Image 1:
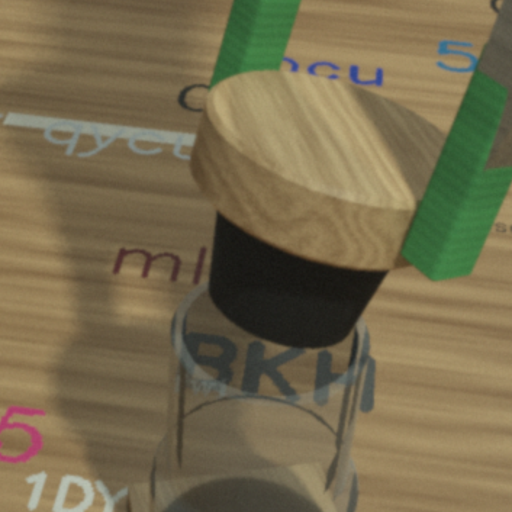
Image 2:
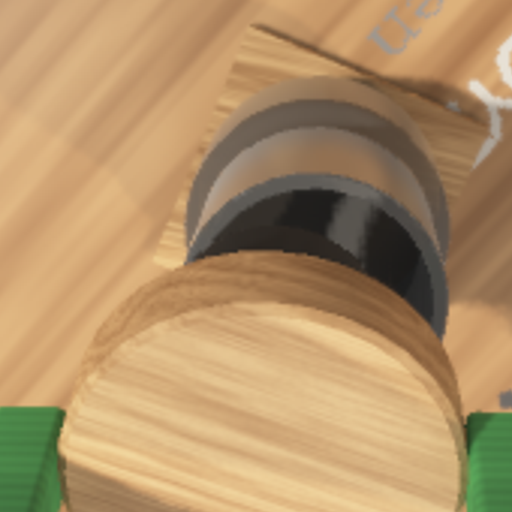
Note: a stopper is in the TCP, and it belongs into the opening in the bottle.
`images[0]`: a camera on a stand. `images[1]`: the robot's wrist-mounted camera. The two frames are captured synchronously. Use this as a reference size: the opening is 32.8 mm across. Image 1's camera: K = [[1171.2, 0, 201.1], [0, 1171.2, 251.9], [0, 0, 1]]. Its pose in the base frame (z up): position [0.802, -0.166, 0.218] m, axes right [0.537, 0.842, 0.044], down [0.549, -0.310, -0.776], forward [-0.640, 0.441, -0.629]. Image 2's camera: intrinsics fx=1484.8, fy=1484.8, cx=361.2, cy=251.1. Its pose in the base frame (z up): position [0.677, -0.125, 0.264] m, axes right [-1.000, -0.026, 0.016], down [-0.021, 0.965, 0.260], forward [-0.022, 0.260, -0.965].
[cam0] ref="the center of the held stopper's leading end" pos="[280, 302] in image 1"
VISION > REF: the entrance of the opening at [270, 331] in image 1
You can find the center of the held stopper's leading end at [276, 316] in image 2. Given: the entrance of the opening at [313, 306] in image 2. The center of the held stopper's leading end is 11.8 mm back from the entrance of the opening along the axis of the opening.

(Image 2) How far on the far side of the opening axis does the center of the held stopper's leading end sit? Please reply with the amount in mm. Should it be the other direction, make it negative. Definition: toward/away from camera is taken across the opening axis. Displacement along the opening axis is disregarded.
-1.8
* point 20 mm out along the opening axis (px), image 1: [279, 247]
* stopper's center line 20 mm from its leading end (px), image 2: [269, 406]
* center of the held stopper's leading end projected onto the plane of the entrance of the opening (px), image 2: [280, 290]

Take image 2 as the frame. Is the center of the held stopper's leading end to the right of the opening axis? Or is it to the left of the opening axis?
left

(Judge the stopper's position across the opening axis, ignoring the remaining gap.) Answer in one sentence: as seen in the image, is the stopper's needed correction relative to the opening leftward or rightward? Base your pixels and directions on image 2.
Its needed correction is rightward.
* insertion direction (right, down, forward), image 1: [-0.04, 0.78, 0.63]
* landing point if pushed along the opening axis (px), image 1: [275, 350]

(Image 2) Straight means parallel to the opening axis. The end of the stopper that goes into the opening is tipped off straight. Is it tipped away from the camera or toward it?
toward

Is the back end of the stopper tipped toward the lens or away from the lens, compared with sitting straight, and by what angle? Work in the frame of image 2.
Away from the lens, 14°

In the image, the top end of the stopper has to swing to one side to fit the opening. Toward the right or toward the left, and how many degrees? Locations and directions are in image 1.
Toward the left, 11°

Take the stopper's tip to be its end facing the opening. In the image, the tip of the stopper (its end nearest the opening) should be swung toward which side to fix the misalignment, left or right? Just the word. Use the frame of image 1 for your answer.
right
